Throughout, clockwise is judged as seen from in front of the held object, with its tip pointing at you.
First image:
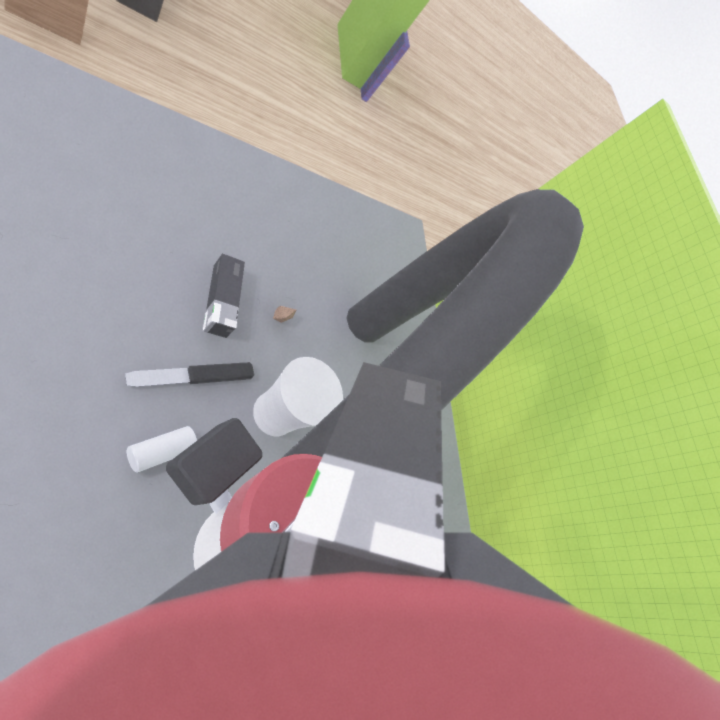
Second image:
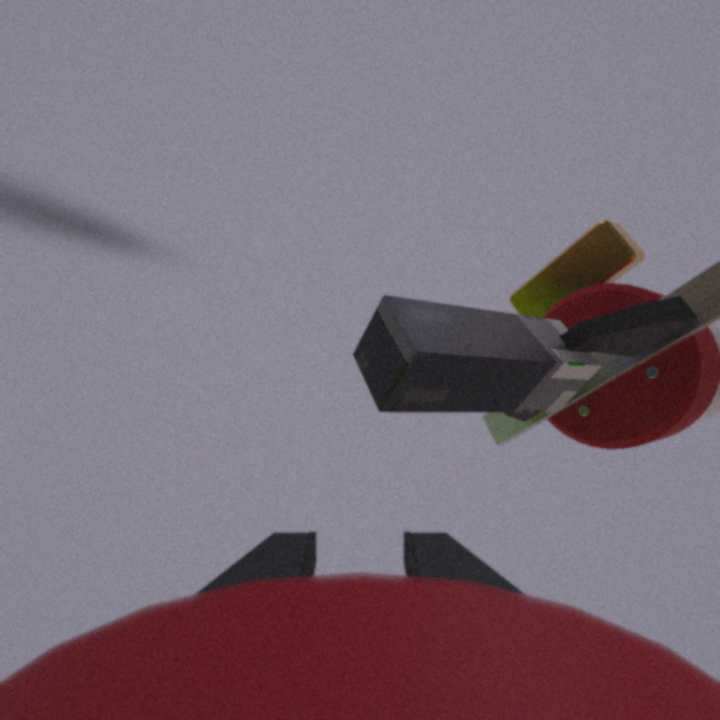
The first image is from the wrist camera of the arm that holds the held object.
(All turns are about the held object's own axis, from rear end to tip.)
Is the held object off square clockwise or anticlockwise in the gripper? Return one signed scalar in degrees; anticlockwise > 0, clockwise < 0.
+12
